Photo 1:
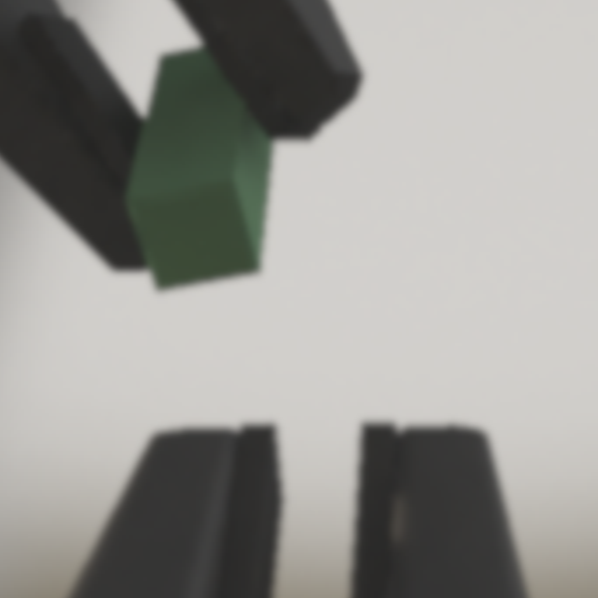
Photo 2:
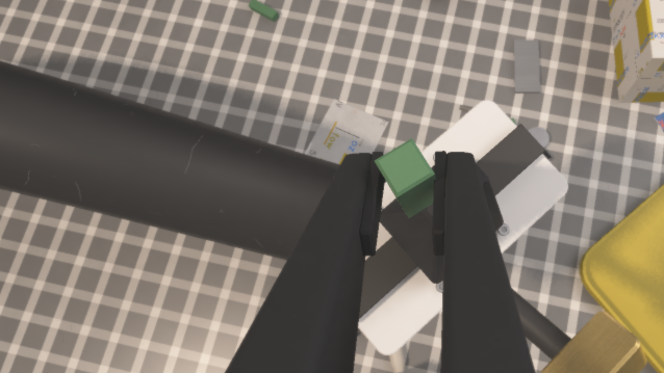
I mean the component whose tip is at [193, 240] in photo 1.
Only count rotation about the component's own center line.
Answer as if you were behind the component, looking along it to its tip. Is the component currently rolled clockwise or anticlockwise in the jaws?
anticlockwise
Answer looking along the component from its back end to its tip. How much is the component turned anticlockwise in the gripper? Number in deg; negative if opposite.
+32
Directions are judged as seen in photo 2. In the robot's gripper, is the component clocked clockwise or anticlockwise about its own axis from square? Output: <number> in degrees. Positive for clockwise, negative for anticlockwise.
-32
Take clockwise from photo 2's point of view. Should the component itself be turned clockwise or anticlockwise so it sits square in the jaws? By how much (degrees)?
32° clockwise
